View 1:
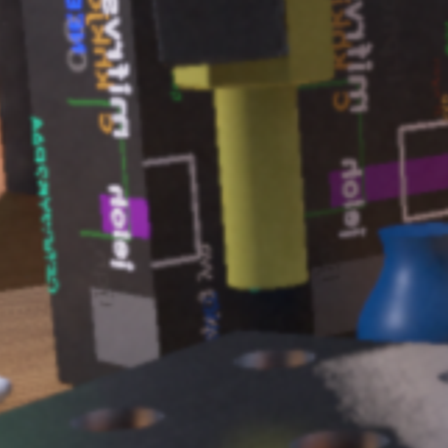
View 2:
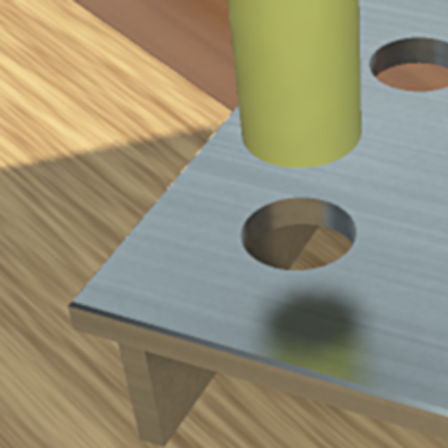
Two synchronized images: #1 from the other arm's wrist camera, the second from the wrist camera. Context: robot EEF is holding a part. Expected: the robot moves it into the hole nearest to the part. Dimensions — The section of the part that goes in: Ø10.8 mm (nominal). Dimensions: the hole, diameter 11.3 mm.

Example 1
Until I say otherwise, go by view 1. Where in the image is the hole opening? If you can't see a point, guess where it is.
(274, 359)
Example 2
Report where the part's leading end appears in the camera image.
(268, 281)
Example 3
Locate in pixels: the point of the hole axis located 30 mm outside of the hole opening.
(260, 143)
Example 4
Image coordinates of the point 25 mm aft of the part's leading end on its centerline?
(256, 97)
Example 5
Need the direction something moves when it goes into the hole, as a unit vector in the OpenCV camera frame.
[0.05, 0.97, 0.24]
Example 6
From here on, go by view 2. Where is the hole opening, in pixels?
(298, 232)
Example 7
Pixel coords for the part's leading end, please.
(301, 132)
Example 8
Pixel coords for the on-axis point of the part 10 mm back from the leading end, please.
(295, 28)
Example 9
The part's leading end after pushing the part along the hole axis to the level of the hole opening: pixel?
(307, 232)
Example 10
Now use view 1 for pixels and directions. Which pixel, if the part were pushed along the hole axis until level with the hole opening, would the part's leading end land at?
(273, 360)
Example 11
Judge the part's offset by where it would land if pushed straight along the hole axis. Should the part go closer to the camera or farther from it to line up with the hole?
Farther
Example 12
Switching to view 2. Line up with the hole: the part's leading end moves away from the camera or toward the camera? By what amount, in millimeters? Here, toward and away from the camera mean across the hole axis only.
away, 0.1 mm
